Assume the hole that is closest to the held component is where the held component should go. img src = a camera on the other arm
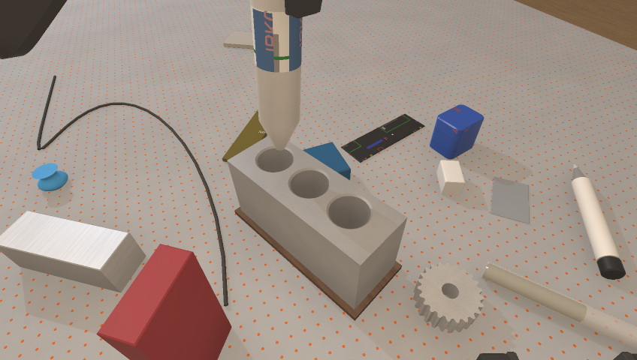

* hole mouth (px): (275, 158)
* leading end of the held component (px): (280, 147)
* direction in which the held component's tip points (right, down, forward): [-0.06, 0.73, 0.68]
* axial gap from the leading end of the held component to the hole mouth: 16 mm
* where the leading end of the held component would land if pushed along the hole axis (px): (282, 165)

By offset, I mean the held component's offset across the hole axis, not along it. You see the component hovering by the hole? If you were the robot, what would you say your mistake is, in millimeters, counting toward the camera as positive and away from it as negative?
+9 mm

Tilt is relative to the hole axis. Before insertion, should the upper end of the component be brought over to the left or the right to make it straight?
left

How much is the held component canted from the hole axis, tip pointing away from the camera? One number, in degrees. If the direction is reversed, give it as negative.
-2

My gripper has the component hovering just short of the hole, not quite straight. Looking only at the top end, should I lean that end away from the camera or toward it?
Toward the camera.
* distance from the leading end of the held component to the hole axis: 10 mm
